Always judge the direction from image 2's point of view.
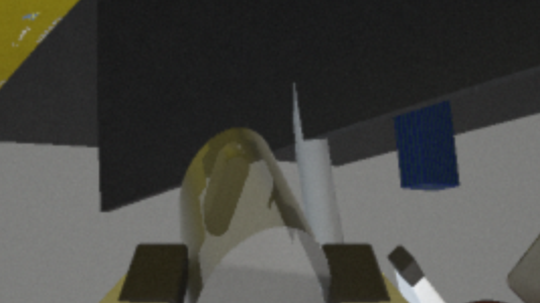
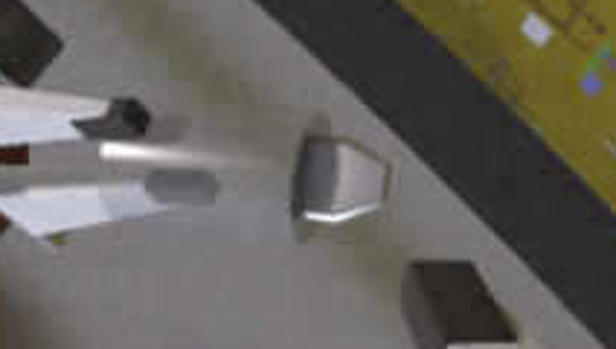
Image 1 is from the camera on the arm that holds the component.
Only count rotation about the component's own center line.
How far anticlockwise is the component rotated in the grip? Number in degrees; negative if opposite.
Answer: 20
